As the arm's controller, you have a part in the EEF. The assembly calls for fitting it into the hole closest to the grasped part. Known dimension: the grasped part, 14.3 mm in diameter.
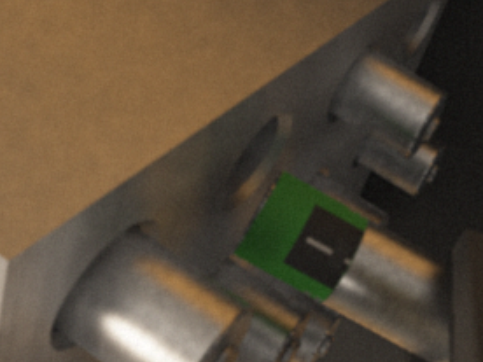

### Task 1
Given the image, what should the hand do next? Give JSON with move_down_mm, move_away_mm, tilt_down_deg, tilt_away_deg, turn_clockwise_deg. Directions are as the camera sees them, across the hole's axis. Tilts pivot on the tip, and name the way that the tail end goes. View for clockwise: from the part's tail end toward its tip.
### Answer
{"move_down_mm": -6.3, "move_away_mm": 0.7, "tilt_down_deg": 3, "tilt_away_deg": -16, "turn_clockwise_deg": 0}
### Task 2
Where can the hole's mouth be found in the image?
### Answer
[257, 161]
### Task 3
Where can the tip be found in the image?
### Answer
[257, 210]
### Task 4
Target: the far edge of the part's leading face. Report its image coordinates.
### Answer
[255, 209]
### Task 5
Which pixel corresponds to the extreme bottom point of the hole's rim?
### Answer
[230, 202]
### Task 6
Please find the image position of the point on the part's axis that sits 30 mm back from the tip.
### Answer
[426, 305]
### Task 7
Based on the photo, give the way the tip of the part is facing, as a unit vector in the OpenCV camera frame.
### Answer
[-0.85, -0.51, -0.11]
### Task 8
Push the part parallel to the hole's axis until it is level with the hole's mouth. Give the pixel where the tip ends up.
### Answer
[233, 195]
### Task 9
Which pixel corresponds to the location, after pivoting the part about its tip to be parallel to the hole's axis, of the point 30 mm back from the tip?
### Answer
[425, 320]
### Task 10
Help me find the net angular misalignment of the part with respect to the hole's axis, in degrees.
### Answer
16.8°
